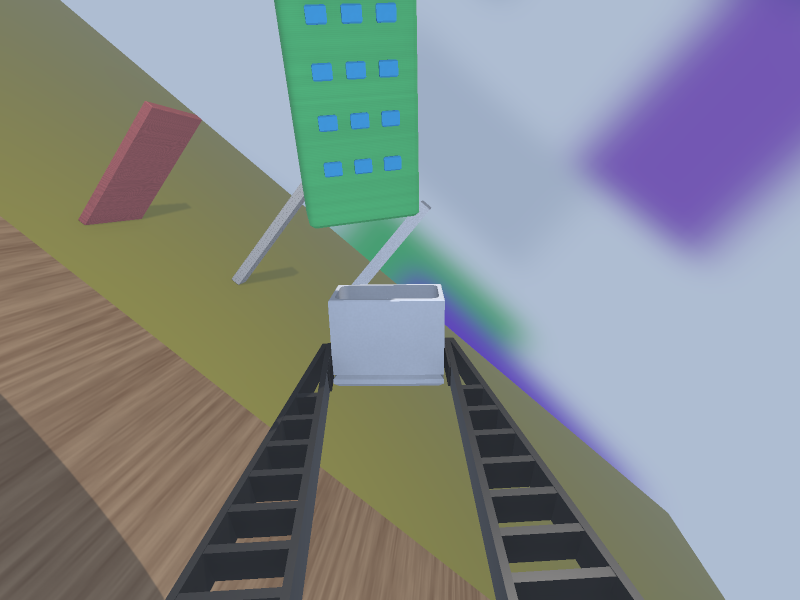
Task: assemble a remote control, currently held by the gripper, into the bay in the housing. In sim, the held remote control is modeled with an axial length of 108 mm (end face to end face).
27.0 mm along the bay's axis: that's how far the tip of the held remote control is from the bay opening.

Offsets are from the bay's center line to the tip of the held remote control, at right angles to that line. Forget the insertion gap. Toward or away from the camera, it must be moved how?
Away from the camera
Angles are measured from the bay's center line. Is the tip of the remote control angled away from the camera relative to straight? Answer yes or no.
yes
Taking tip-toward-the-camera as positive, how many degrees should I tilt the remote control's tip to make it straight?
14 degrees
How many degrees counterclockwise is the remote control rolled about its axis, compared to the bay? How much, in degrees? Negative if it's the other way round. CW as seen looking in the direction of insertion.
17
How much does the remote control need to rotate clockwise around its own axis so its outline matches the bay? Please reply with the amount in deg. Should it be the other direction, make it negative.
17
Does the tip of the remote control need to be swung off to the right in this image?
No.
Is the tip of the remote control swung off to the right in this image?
Yes.
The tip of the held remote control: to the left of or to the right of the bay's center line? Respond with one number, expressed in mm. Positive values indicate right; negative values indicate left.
-7
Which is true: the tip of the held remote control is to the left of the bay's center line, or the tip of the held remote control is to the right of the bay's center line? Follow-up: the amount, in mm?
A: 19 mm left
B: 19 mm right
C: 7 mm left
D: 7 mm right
C
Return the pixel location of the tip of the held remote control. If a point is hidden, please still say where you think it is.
(362, 214)
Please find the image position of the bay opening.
(387, 291)
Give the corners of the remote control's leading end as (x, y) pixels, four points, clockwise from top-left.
(309, 213), (405, 202), (417, 215), (313, 228)
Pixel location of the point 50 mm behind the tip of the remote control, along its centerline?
(347, 29)
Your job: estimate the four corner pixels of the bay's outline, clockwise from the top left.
(341, 285), (436, 284), (439, 298), (333, 299)
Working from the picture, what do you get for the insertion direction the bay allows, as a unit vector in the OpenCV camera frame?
[0.02, 0.95, 0.30]
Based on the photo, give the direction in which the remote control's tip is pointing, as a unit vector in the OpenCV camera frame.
[0.04, 0.86, 0.52]
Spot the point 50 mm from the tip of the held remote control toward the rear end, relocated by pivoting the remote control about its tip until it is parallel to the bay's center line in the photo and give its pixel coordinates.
(354, 36)
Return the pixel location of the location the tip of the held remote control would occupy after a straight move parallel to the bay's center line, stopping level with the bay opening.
(366, 295)
